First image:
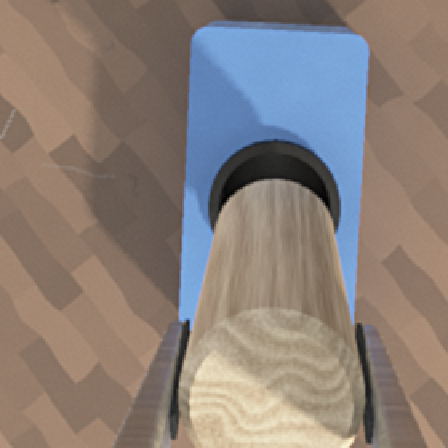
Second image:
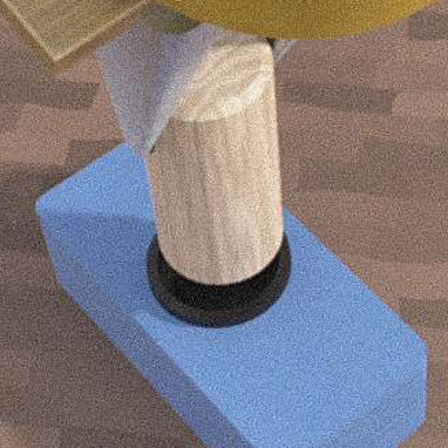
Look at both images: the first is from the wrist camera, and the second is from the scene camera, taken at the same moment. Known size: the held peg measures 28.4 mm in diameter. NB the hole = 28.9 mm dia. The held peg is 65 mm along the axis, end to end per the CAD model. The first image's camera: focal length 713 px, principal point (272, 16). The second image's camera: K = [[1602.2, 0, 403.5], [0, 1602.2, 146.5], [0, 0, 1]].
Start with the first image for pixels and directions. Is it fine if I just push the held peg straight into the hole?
No. Swing the held peg's tail end 2° toward the viewer, pivoting on its tip. Move the held peg 2.4 mm toward the viewer. Then slide it straight in.
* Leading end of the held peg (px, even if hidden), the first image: (274, 234)
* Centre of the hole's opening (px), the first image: (274, 208)
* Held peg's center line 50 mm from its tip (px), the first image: (272, 349)
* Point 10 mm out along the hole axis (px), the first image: (274, 221)
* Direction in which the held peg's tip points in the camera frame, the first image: [0.01, -0.09, 1.00]
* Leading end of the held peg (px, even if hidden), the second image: (221, 235)
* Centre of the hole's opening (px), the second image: (218, 258)
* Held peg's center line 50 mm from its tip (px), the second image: (205, 103)
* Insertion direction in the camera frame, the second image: [0.00, 0.61, 0.80]
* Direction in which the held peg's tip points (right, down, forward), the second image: [-0.03, 0.58, 0.81]
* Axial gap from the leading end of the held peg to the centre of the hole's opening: 12.1 mm
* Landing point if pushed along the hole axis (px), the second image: (225, 264)
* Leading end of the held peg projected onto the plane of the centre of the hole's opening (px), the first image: (275, 217)
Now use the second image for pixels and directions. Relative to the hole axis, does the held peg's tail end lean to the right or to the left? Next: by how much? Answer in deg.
Right, 1°
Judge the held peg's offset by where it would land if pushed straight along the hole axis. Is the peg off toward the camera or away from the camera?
toward the camera
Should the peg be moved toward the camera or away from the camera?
away from the camera
